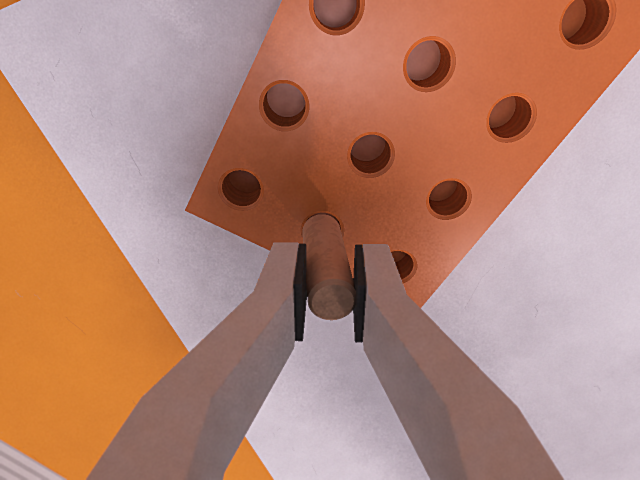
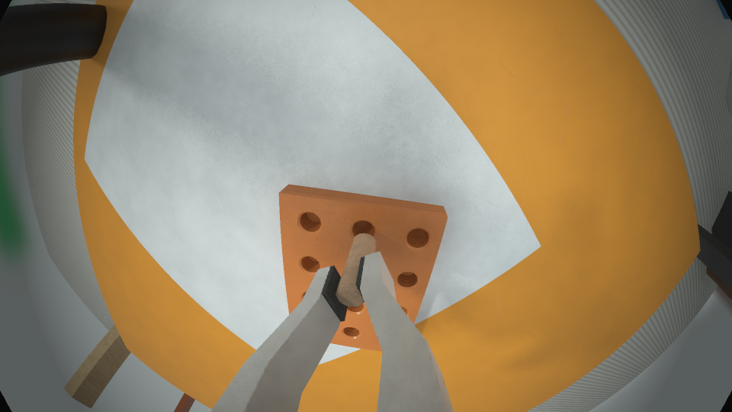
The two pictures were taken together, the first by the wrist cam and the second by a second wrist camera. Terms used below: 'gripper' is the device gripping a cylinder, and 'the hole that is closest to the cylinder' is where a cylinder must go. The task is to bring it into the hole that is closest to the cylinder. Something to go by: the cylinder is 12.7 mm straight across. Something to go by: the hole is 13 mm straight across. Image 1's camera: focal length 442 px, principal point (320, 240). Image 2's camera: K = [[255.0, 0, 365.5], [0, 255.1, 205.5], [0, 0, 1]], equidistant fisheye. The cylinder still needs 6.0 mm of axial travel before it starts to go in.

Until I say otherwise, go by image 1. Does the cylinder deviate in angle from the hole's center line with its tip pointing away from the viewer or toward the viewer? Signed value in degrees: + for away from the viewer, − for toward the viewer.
2

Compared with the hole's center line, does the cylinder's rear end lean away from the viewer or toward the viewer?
Toward

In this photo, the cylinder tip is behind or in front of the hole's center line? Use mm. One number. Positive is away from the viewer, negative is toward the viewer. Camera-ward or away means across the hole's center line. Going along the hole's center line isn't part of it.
-3.3

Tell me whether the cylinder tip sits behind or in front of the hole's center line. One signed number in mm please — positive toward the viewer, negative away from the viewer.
3.3

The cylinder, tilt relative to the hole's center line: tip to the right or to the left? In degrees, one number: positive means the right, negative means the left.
-4

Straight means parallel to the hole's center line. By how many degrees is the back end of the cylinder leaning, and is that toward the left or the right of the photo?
4°, toward the right.
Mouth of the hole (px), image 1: (322, 230)
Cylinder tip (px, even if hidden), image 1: (321, 230)
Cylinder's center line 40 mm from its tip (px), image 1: (332, 297)
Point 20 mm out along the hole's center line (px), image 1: (323, 260)
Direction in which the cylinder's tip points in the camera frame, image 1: [-0.07, -0.45, 0.89]
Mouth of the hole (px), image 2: (363, 231)
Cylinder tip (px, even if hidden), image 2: (365, 241)
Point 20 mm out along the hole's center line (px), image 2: (358, 251)
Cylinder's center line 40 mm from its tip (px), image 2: (350, 295)
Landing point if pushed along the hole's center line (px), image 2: (366, 236)
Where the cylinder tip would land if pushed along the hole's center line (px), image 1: (321, 222)
